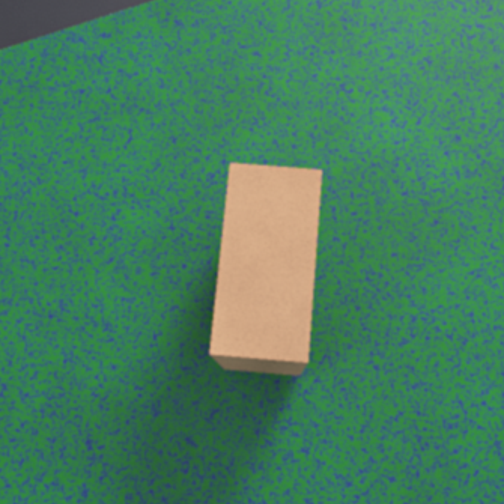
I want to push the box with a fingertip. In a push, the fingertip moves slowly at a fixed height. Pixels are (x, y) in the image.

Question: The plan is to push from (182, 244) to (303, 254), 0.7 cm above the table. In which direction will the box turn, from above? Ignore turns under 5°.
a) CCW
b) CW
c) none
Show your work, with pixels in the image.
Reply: In the image, it goes mostly right.
The center of mass is at (268, 279). Projected to the push's height, it's at (268, 291).
The push's line passes above the center of mass.
Pushing right, above the center of mass, turns it clockwise.
Answer: b
